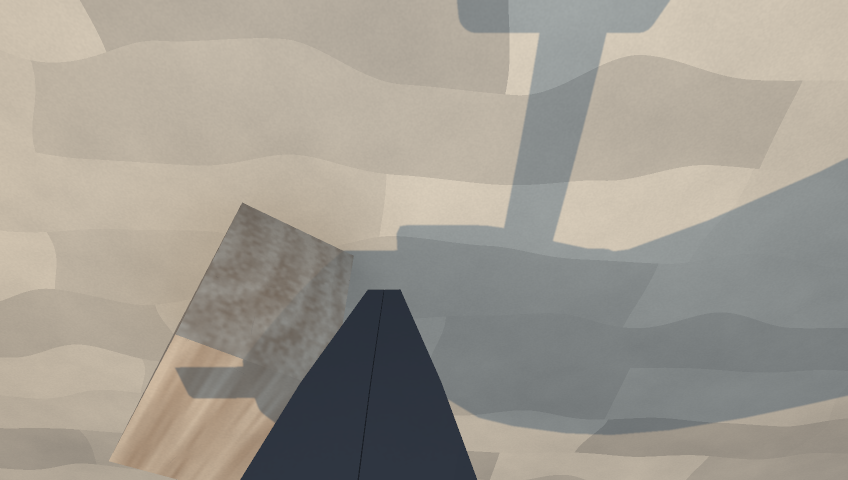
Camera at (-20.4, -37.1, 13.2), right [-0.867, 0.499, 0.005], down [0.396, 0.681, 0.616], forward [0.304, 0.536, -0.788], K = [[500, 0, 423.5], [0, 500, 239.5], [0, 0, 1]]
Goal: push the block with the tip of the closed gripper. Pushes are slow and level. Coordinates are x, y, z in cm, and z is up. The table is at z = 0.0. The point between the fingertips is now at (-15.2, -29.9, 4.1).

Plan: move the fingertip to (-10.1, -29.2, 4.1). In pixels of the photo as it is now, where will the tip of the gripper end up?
(250, 375)

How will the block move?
It slides along with almost no turn.
